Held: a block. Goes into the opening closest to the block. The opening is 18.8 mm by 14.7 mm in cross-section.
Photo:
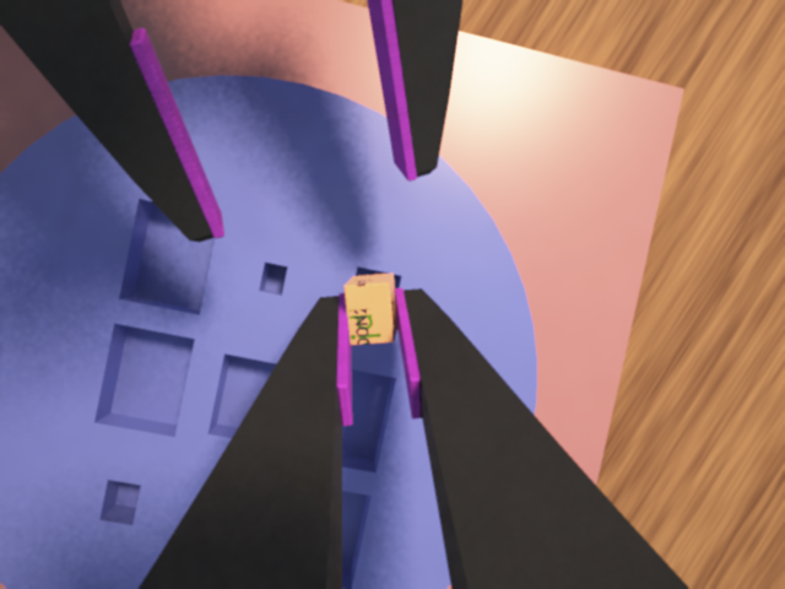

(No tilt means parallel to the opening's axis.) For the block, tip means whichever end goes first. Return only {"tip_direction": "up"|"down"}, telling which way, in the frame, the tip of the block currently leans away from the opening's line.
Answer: {"tip_direction": "up"}
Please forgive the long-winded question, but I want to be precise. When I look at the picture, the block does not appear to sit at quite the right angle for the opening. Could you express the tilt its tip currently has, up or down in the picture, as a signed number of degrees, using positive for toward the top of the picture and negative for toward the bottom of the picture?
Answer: +7°
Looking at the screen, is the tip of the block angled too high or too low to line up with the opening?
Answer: Too high
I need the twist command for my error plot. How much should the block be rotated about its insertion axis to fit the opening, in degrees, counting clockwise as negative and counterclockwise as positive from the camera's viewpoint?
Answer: -17°
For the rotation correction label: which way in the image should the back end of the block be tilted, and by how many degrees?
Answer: Right, 8°
